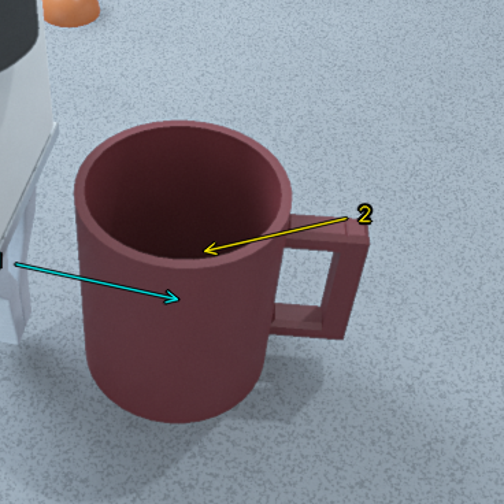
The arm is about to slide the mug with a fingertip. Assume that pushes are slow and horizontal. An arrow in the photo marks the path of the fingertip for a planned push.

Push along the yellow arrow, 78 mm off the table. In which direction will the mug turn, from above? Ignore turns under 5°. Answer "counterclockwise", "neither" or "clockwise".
clockwise
